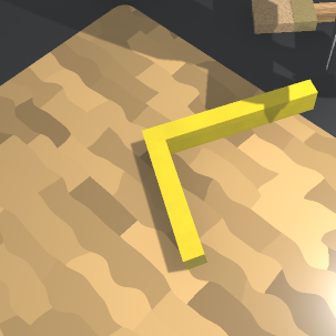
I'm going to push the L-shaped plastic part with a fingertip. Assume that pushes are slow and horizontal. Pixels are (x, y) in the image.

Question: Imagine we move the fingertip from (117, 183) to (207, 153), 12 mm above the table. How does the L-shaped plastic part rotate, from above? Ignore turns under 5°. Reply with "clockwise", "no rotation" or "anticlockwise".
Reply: no rotation
